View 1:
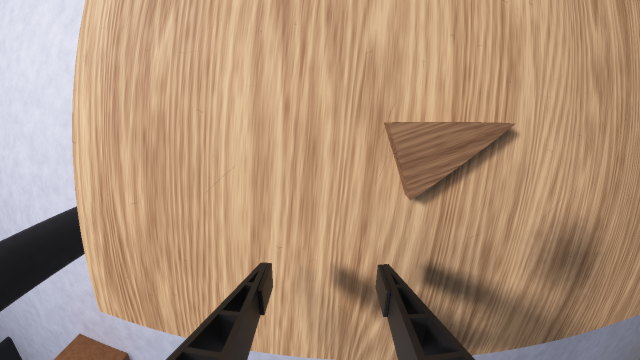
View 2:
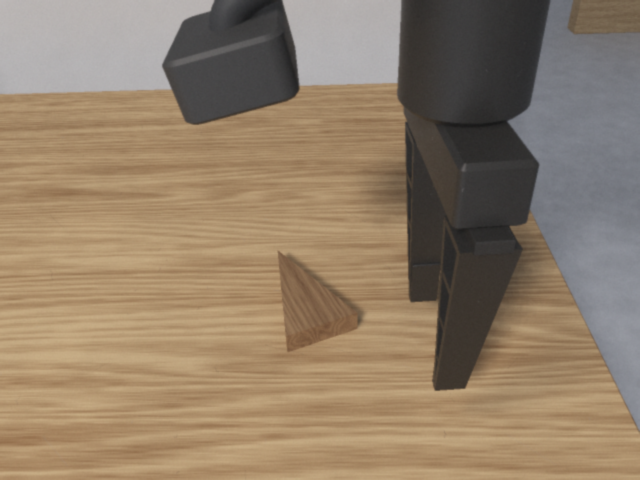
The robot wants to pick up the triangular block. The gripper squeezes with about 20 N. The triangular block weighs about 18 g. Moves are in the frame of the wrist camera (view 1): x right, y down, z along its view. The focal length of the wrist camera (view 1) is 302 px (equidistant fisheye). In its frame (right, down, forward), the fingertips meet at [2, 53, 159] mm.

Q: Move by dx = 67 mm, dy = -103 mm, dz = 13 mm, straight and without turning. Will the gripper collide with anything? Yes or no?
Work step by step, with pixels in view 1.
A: Path of the gripper's tip: [324, 276] to [433, 97]
Height above the table: 42 mm to 6 mm
After 96 mm, a finger hits the triangular block at [460, 124].
Answer: Yes

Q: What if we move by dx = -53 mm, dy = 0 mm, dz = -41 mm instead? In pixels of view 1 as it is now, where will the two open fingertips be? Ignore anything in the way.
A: [150, 292] and [268, 306]
